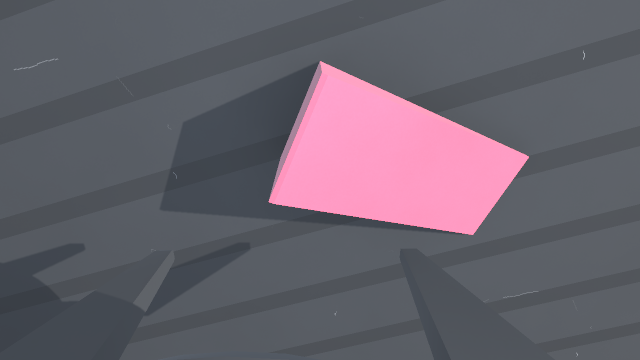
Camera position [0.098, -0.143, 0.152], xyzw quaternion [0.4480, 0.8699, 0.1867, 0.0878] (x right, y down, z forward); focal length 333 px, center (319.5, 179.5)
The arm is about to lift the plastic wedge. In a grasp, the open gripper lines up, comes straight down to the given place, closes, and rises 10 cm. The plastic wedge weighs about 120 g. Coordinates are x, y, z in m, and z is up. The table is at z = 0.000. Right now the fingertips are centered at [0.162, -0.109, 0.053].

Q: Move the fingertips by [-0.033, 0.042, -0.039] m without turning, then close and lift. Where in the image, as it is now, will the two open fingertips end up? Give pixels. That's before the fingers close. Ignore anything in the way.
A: [321, 198] and [494, 198]

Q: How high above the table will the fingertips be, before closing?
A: 0.014 m

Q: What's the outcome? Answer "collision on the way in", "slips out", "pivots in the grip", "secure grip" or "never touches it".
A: slips out

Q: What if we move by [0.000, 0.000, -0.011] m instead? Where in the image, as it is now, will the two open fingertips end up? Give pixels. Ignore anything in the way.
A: [184, 237] and [393, 235]

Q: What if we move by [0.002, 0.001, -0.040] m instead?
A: [206, 206] and [379, 205]

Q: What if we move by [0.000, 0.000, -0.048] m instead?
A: [211, 194] and [377, 194]

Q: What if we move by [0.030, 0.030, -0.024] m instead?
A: [222, 297] and [393, 295]

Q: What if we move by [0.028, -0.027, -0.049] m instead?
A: [136, 207] and [299, 206]

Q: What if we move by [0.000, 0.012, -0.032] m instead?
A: [226, 223] and [403, 222]

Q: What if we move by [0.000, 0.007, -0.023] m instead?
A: [209, 228] and [398, 227]
